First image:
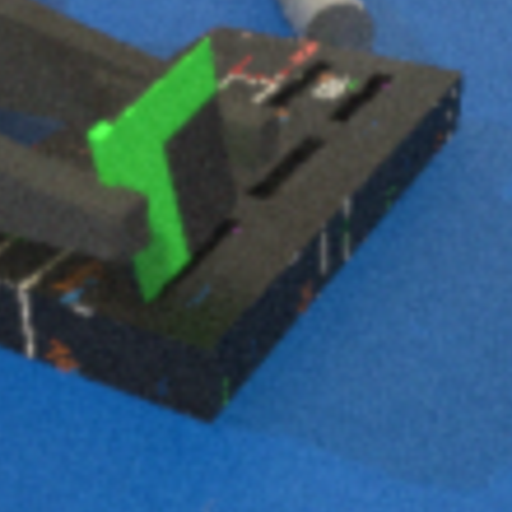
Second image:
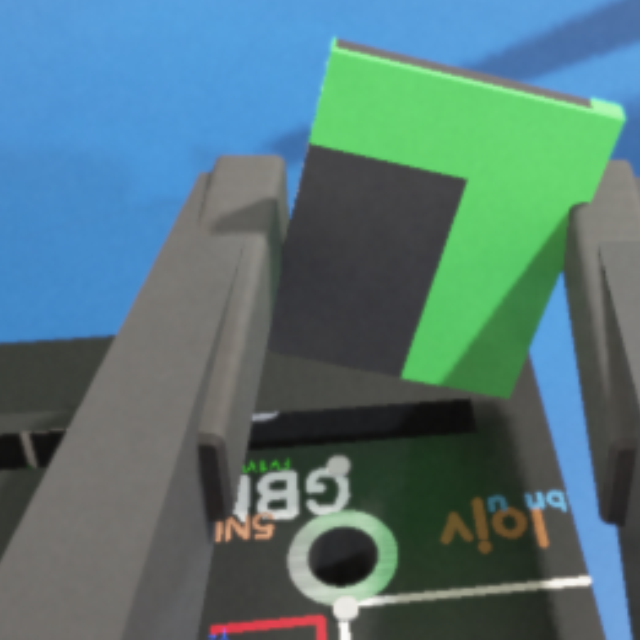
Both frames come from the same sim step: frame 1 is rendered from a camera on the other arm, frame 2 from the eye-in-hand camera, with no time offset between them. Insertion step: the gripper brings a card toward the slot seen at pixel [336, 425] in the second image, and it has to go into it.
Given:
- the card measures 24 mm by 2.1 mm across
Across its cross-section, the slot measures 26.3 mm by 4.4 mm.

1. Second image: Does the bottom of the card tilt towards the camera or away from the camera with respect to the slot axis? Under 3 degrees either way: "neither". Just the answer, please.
neither
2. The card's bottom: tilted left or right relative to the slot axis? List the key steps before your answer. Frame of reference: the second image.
Bottom at [385, 368]
30 mm back along its center line: [474, 99]
If it were straight, that would be at [382, 92]
The difference has a component of 92.2 px right
At about 12.5 px/mm, that's 92.2 / 12.5 = 7.4 mm
Its top leans asin(7.4 / 30) = 14° that way, so its bottom points left
Answer: Left
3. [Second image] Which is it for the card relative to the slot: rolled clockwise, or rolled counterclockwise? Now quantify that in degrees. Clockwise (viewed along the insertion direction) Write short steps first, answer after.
Across its bottom, its midline runs from [260, 343] to [507, 392]
Matched to the slot, that would run from [259, 354] to [505, 381]
So it's rolled about 7° clockwise
Answer: Clockwise, 7 degrees
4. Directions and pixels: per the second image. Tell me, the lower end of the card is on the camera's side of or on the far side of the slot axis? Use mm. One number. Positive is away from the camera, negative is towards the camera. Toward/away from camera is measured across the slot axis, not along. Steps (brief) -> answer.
The second image: bottom at [385, 368], slot at [336, 425]
The first image: bottom at [188, 251], slot at [192, 256]
Let g be the gap along the axis, d the offset away from the second image's camera, and s the offset to the right in the second image
s ≈ 4.8 mm
In the second image it looks 4.9 mm out along the axis: 0.68 g + 0.74 d - 0.02 s = 4.9
In the first image it looks 0.8 mm out along the axis: 0.84 g - 0.3 d - 0.45 s = 0.8
Solving: g = 4.5 mm, d = 2.6 mm
Answer: 2.6
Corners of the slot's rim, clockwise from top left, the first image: [135, 294], [220, 216], [242, 222], [160, 301]
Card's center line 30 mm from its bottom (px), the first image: [153, 96]
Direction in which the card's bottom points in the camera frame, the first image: [0.13, 0.71, 0.69]
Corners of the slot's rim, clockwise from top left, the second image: [196, 418], [471, 397], [477, 432], [192, 455]
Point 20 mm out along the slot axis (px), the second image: [328, 259]
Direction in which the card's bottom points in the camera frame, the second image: [-0.26, 0.82, 0.50]
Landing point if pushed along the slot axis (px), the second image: [386, 402]
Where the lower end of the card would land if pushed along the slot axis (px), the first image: [189, 275]
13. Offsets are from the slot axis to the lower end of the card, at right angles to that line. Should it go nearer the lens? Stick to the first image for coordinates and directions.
No
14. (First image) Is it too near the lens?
Yes
